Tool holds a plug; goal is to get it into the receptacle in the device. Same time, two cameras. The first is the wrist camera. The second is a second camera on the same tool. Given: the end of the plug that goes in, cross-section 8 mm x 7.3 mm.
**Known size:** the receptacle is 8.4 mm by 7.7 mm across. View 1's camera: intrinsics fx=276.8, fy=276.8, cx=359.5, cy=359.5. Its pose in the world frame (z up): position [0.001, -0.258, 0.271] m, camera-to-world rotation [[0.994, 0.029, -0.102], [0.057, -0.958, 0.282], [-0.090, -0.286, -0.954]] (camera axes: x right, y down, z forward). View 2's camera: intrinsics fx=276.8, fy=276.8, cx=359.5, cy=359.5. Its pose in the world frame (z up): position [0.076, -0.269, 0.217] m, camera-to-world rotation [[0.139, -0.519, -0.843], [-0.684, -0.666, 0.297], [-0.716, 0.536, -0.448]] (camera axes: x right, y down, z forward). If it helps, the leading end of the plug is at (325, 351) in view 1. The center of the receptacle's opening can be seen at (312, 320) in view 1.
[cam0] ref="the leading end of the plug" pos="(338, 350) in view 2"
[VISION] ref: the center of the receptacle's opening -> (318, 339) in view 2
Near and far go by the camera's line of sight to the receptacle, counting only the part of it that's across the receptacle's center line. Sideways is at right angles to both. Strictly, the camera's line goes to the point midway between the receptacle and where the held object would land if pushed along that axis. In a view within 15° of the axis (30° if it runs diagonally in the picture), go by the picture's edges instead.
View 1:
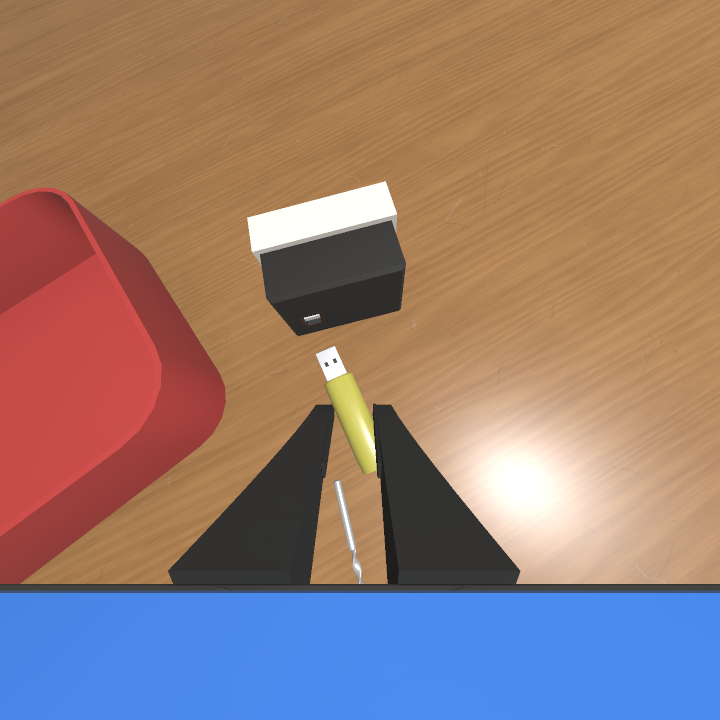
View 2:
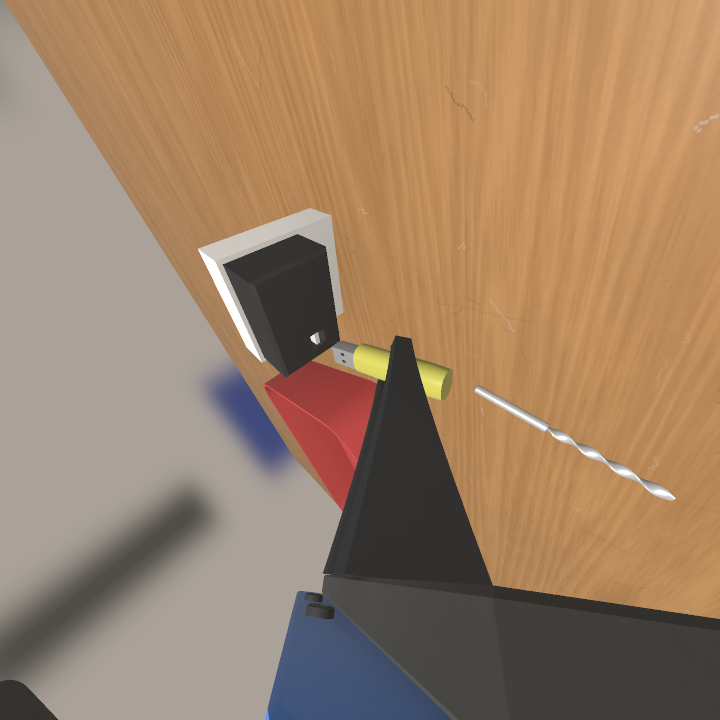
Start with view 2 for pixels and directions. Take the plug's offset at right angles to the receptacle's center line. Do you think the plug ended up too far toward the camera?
Yes

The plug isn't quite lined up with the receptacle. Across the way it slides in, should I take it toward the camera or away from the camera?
away

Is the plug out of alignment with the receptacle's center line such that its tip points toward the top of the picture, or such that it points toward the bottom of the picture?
Down

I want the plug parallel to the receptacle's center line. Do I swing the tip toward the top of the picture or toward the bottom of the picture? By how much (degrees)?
14° up

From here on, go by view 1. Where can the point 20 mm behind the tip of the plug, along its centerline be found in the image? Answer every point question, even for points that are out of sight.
(345, 397)

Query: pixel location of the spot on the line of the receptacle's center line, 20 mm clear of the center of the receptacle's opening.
(321, 364)

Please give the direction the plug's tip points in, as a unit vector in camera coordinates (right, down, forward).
[-0.41, -0.90, 0.13]

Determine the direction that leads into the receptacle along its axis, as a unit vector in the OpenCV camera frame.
[-0.23, -0.93, 0.30]

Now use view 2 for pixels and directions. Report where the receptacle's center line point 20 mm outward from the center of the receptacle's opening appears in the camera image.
(347, 360)

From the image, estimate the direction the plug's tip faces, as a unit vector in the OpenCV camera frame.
[-0.78, -0.26, 0.56]

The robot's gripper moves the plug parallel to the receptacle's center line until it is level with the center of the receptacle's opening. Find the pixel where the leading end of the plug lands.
(317, 334)

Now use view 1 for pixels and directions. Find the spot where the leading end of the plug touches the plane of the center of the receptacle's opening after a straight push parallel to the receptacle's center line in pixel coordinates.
(318, 318)

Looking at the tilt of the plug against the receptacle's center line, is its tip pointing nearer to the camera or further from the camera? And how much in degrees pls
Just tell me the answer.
8° nearer

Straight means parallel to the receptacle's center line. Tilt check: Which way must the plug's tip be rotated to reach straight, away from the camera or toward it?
The tip must be rotated 8° away from the camera.

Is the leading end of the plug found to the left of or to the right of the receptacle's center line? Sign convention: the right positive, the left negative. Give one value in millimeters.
2.6
